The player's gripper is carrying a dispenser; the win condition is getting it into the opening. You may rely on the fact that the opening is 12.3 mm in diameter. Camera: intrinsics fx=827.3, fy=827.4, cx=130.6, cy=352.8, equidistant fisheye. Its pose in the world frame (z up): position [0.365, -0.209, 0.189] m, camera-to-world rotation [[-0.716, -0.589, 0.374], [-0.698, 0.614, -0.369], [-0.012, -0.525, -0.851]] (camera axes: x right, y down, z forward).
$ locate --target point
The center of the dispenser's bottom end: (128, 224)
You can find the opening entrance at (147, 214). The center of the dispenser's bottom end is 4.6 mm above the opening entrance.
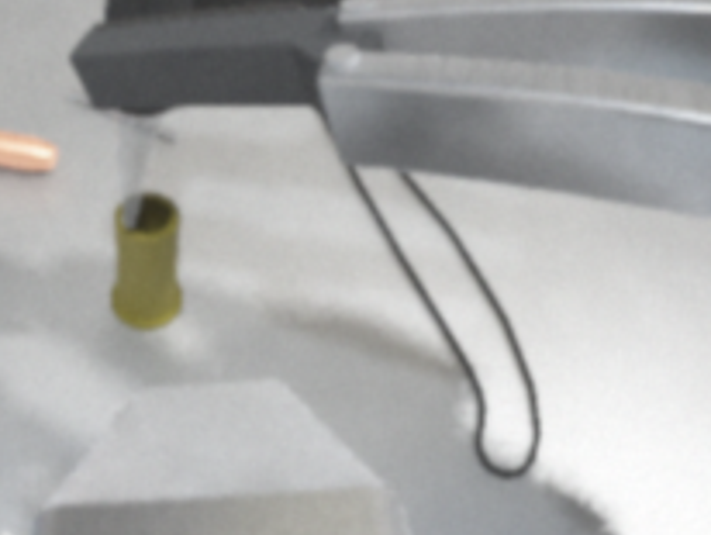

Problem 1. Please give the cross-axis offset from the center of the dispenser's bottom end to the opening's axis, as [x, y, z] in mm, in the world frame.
[1.8, -8.3, 0.0]
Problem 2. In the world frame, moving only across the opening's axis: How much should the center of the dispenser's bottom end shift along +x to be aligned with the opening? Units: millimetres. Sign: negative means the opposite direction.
1.8
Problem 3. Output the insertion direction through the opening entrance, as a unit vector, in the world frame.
[0.00, 0.00, -1.00]
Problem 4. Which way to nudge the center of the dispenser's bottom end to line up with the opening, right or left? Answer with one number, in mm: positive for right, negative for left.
4.5
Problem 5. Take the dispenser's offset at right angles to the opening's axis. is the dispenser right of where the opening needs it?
no
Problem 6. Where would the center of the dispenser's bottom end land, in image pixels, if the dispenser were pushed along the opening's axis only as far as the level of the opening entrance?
(128, 237)
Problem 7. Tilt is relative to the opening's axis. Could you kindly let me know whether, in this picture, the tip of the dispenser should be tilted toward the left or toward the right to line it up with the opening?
The tip should be tilted toward the right.
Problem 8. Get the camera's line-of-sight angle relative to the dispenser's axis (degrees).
54 degrees
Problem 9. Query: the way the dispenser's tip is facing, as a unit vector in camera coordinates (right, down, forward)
[-0.07, 0.70, 0.71]
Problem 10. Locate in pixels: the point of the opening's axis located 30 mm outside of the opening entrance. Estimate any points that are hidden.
(147, 124)
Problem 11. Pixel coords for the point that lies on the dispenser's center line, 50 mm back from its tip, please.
(146, 27)
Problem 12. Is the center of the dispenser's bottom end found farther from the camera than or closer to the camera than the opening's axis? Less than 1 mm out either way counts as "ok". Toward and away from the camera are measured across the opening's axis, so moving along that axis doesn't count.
closer
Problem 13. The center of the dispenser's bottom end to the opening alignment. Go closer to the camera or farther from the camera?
farther
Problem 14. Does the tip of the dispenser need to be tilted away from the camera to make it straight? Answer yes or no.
yes
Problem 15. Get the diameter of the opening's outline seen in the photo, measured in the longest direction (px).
50 px
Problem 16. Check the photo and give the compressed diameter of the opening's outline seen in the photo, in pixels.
37 px
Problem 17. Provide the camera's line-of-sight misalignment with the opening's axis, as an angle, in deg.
41 degrees
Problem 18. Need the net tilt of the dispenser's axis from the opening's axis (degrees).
14 degrees
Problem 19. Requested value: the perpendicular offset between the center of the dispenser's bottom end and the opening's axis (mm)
8.5 mm
